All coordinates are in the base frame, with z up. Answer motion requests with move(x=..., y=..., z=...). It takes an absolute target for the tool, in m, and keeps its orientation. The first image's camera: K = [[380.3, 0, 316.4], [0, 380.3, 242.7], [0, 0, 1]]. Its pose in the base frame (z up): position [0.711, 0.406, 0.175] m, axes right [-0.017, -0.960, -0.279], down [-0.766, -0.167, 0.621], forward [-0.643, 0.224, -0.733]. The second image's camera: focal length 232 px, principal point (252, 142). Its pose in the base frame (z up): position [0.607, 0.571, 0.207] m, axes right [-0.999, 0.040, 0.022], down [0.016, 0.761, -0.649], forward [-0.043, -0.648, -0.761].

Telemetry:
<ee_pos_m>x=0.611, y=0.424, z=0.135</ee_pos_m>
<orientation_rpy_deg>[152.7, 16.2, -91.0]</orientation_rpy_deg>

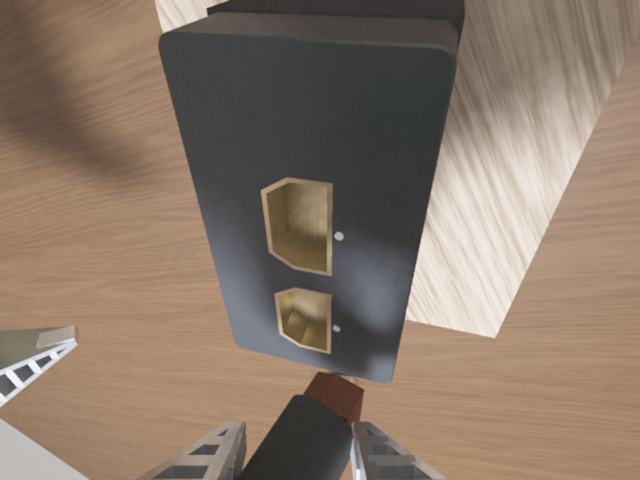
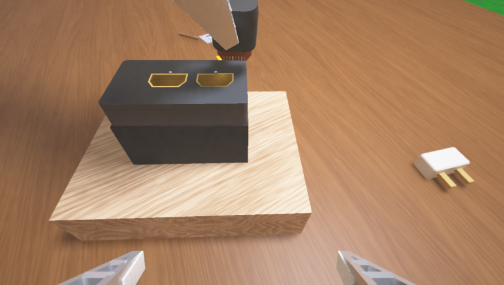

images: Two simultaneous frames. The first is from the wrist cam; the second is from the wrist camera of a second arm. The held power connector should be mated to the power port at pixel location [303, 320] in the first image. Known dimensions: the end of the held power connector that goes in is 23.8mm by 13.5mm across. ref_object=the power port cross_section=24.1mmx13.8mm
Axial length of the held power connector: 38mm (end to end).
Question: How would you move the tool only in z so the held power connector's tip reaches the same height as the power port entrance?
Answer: move(x=0.611, y=0.424, z=0.123)
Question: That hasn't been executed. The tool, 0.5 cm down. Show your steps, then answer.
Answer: Now at x=0.611, y=0.424, z=0.135
Move by x=0.000, y=0.000, z=-0.005
x: 0.611 + 0.000 = 0.611
y: 0.424 + 0.000 = 0.424
z: 0.135 - 0.005 = 0.130
So: move(x=0.611, y=0.424, z=0.130)
